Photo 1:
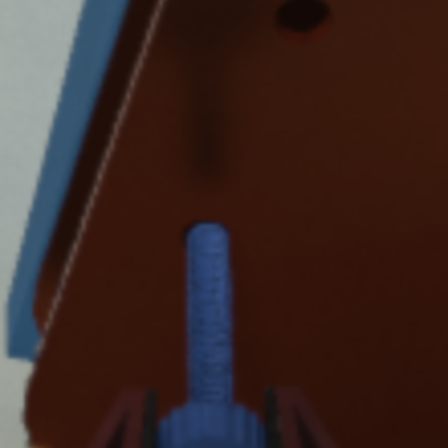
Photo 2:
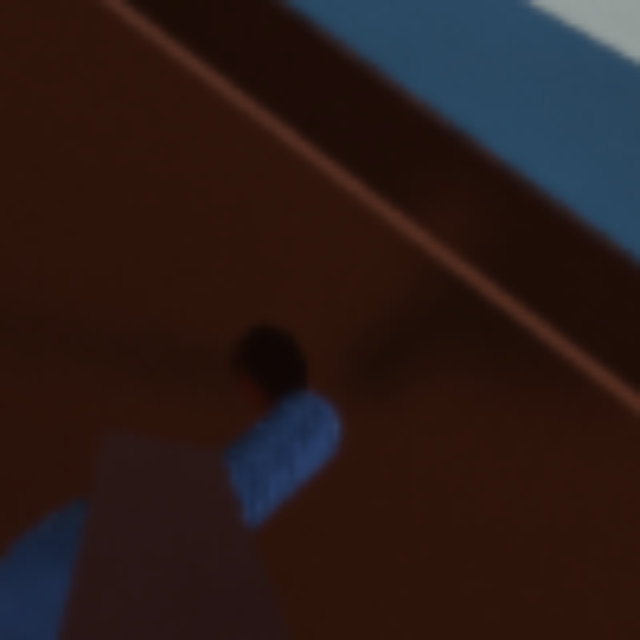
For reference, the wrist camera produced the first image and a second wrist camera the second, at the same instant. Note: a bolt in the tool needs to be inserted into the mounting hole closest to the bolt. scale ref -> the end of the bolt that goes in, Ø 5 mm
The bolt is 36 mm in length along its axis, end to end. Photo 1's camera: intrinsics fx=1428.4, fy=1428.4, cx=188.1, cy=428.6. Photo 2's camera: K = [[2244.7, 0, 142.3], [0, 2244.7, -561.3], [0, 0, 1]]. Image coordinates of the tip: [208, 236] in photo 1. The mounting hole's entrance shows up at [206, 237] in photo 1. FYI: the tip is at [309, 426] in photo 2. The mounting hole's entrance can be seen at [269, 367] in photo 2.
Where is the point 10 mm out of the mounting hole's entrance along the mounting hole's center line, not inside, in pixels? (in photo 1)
[206, 293]

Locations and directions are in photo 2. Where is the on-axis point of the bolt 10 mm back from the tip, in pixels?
[253, 475]

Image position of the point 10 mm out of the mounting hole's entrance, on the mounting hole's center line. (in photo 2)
[214, 411]

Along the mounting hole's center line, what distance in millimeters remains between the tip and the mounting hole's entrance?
6.0 mm

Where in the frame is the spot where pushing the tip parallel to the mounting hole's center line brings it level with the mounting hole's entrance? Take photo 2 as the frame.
[339, 399]

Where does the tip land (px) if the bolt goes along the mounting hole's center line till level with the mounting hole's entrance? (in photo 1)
[207, 203]

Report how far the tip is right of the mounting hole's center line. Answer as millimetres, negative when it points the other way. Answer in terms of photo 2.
5.7

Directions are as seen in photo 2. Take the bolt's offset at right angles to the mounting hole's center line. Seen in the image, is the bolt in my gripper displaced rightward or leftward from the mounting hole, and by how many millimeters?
Rightward, 5.7 mm

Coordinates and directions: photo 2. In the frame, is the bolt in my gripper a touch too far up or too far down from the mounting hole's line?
down

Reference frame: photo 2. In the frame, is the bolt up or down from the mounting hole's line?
It's down from the line in the frame.
